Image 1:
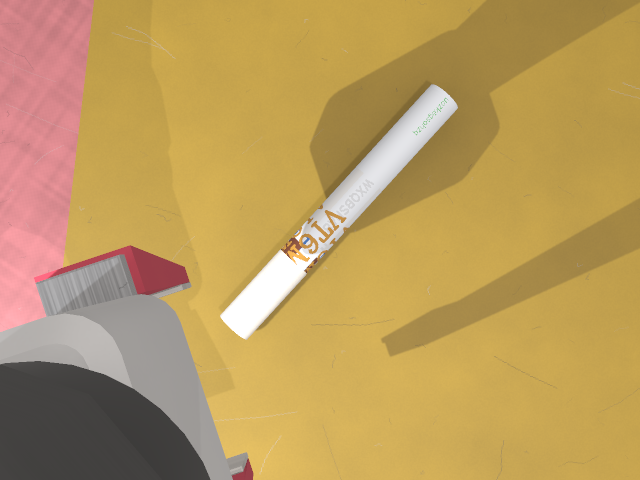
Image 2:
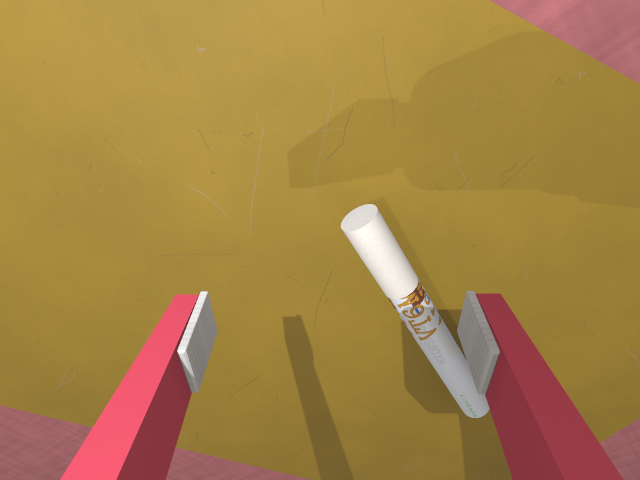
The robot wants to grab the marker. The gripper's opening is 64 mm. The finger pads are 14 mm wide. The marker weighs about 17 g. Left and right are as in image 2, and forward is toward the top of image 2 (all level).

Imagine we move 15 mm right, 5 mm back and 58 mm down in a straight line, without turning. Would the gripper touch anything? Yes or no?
No
